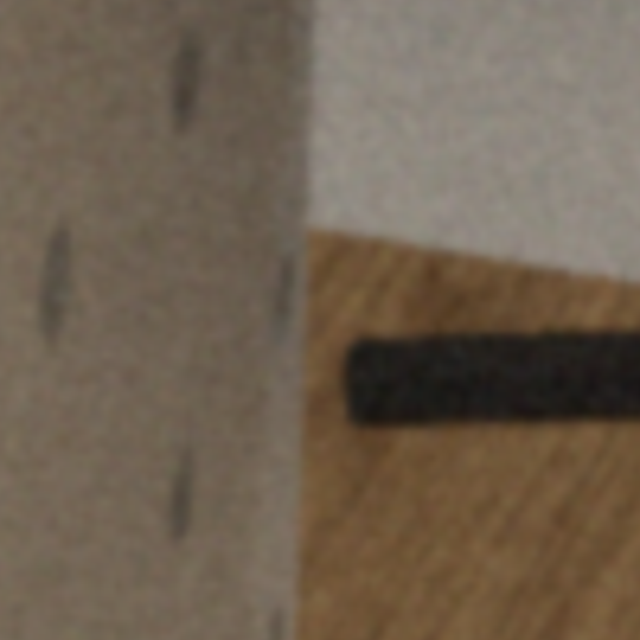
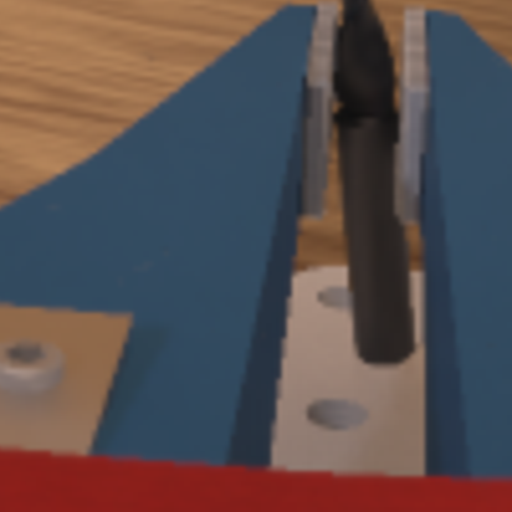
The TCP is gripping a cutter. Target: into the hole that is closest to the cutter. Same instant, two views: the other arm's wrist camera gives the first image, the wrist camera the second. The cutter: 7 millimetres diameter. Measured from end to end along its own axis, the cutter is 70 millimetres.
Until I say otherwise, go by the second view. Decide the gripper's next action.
Swing the cutter's tail end 7° right and 6° to the far side, pivoting on its leading end. Move the cutter 5.2 mm left and 3.6 mm to the near side. Then guide it straight in.
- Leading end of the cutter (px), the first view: (347, 383)
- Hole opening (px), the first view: (284, 300)
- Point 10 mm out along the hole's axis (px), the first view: (411, 315)
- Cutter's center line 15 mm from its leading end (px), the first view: (546, 377)
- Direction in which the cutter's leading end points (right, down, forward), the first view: [-0.98, 0.00, 0.19]
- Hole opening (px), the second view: (337, 413)
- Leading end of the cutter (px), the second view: (386, 353)
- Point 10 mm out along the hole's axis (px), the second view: (340, 336)
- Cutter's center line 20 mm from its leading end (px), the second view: (373, 201)
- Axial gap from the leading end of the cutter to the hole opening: 6.3 mm
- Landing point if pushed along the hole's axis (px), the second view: (383, 401)
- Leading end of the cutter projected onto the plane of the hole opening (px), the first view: (267, 373)

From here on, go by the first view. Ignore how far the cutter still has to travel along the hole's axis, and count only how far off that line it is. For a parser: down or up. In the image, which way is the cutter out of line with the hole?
down

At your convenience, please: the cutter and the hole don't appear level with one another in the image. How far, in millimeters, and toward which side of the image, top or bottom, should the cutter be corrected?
Toward the top, 5.6 mm
